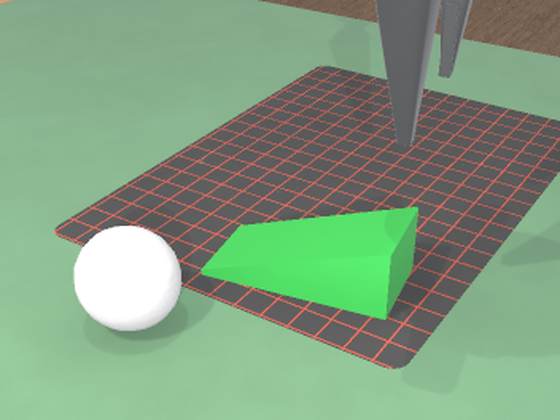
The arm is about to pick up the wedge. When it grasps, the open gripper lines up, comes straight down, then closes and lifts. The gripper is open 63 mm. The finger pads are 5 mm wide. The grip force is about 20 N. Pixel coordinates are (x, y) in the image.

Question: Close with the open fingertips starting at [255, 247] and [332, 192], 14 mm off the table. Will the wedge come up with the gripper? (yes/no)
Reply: no
